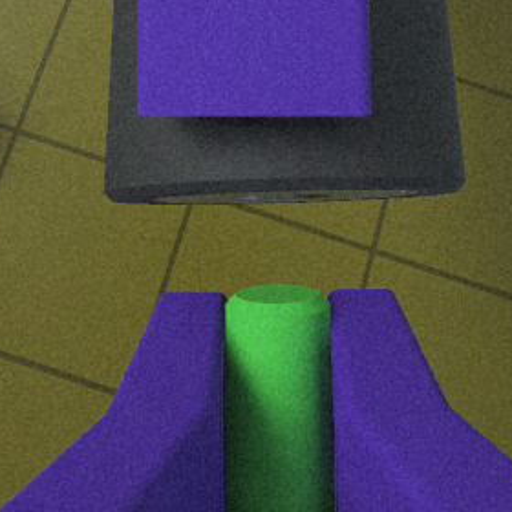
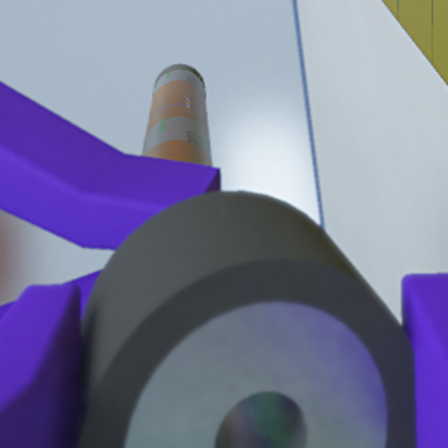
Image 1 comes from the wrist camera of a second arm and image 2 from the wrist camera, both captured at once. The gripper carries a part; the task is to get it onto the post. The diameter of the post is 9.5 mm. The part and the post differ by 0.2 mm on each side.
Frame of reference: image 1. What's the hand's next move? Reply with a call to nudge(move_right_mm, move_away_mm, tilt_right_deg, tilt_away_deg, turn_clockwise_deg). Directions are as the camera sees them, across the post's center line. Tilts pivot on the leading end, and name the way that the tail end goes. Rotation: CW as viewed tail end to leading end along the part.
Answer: nudge(-0.8, -6.7, 1, -9, 0)
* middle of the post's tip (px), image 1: (277, 293)
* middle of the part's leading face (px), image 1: (285, 197)
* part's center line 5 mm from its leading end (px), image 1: (283, 145)
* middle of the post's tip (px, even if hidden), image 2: (170, 296)
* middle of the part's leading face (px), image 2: (221, 329)
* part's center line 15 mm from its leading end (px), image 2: (248, 404)
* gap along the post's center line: 7.5 mm
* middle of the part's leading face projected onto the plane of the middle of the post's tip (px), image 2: (218, 298)
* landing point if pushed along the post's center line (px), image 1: (286, 277)

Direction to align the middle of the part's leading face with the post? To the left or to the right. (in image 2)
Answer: left

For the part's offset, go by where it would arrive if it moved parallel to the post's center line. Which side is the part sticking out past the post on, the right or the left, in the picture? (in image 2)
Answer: right
